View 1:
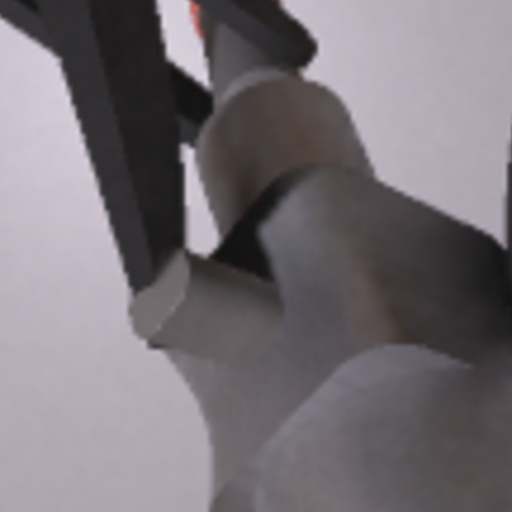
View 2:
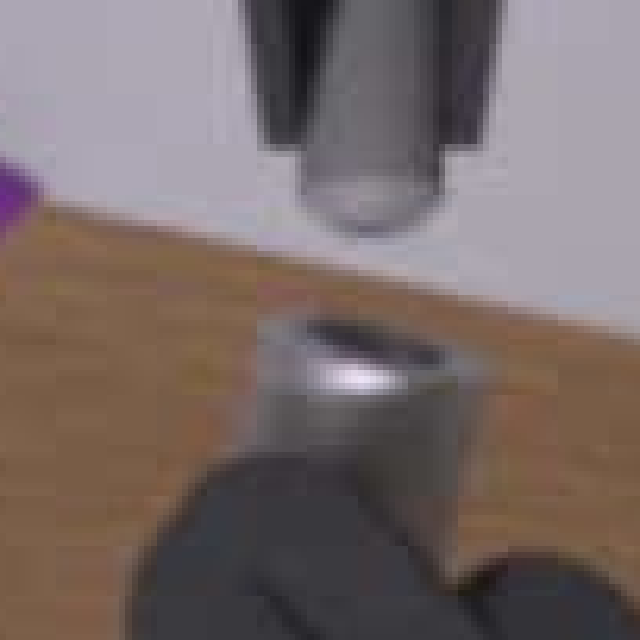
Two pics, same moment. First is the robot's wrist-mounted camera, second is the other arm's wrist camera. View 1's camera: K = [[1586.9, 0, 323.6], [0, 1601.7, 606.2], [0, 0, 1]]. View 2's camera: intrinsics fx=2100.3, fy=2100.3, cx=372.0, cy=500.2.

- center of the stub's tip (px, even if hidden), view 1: (268, 125)
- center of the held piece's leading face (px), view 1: (273, 143)
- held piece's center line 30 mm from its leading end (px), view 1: (372, 400)
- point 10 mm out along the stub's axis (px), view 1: (277, 159)
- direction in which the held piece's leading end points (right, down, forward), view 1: [-0.27, -0.81, 0.51]
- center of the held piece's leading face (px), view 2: (378, 343)
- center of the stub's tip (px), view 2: (372, 227)
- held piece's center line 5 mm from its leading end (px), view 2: (360, 421)
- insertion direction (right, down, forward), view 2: [0.00, -0.99, 0.11]
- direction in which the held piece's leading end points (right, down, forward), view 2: [0.22, -0.94, -0.27]
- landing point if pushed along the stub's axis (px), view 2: (378, 225)
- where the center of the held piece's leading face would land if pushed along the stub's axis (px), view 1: (266, 118)
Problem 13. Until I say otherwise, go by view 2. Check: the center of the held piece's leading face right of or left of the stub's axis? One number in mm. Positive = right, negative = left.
0
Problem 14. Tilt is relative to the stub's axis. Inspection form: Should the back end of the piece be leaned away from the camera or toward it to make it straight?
The back end should be leaned 22° toward the camera.
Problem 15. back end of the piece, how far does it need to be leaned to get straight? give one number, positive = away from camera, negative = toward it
-22°
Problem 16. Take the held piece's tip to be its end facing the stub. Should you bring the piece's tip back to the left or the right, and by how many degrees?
The left, 13°
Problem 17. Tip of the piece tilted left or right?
Right
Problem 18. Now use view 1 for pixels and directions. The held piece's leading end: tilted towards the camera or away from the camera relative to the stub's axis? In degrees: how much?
towards, 25 degrees
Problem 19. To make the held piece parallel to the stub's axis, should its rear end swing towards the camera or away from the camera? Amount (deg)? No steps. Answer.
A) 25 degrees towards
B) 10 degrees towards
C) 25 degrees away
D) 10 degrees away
A
